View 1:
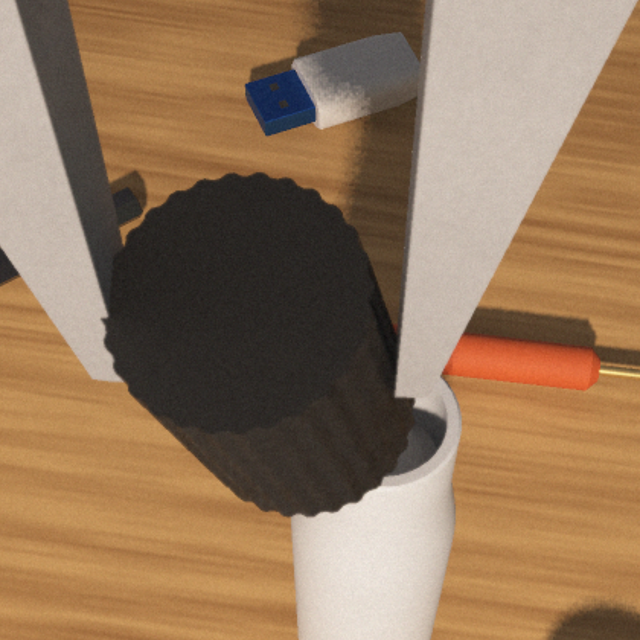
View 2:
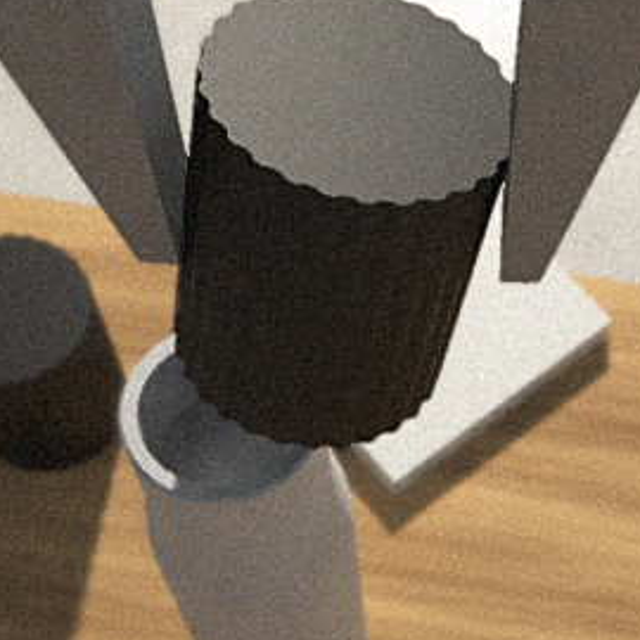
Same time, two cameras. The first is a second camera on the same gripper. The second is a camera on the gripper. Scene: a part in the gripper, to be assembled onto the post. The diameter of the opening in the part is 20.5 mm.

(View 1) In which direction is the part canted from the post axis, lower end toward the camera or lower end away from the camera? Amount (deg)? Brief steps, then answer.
Lower end at (306, 410)
20 mm back along its center line: (262, 343)
If it were straight, that would be at (302, 304)
The difference has a component of 35.8 px toward the camera
At about 8.68 px/mm, that's 35.8 / 8.68 = 4.1 mm
Its tail end leans asin(4.1 / 20) = 12° that way, so its lower end points away from the camera
Answer: Away, 12°

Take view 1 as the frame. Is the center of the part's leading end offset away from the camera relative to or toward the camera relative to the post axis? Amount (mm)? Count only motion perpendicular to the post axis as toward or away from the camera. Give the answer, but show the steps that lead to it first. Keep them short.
View 1: lower end at (306, 410), post at (381, 417)
View 2: lower end at (309, 341), post at (221, 409)
Let g be the gap along the axis, d the offset away from view 1's camera, and s the offset to the right in view 1
s ≈ -8.7 mm
In view 1 it looks 0.1 mm out along the axis: 0.51 g + 0.86 d + 0.05 s = 0.1
In view 2 it looks 4.0 mm out along the axis: 0.46 g - 0.84 d + 0.28 s = 4.0
Solving: g = 7.3 mm, d = -3.7 mm
Answer: Toward, 3.7 mm

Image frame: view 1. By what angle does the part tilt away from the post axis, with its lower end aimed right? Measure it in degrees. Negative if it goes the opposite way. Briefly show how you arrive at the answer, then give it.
Lower end at (306, 410)
20 mm back along its center line: (262, 343)
If it were straight, that would be at (302, 304)
The difference has a component of 38.7 px left
At about 10.4 px/mm, that's 38.7 / 10.4 = 3.7 mm
Its tail end leans asin(3.7 / 20) = 11° that way, so its lower end points right
Answer: 11
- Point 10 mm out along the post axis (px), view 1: (385, 371)
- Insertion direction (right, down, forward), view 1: [-0.06, 0.39, 0.92]
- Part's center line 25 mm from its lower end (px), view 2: (352, 136)
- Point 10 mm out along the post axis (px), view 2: (207, 359)
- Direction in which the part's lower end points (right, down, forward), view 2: [-0.25, 0.56, 0.79]
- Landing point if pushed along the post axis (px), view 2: (315, 378)
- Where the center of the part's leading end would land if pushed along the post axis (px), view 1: (307, 442)
